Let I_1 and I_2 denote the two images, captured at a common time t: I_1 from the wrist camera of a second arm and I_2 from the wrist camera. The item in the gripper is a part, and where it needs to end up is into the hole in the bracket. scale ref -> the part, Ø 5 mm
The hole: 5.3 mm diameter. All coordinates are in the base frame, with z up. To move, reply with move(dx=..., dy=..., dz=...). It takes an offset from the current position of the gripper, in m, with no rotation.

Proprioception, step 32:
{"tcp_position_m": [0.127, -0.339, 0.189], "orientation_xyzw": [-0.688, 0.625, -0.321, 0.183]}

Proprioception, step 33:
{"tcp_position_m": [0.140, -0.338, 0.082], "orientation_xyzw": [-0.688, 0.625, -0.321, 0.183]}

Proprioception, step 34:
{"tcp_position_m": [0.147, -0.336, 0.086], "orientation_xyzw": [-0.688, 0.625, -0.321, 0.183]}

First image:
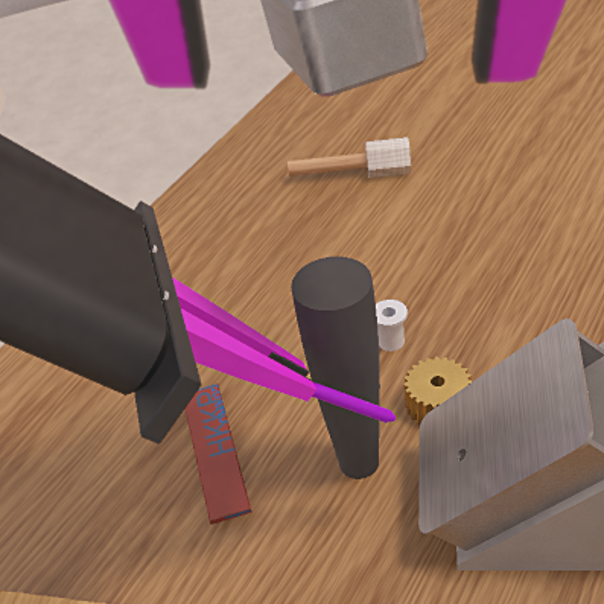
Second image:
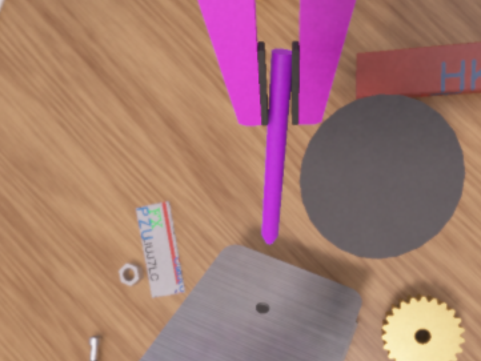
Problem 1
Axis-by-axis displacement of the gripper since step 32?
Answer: [0.020, 0.003, -0.103]

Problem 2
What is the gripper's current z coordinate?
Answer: 0.086

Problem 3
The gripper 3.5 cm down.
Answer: move(dx=0.000, dy=0.000, dz=-0.035)
